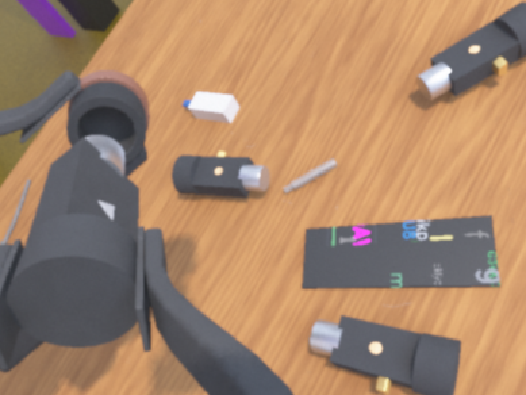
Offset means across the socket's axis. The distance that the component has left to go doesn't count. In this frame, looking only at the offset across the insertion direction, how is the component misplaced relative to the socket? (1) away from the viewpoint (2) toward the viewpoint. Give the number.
1
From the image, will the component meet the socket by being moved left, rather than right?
No
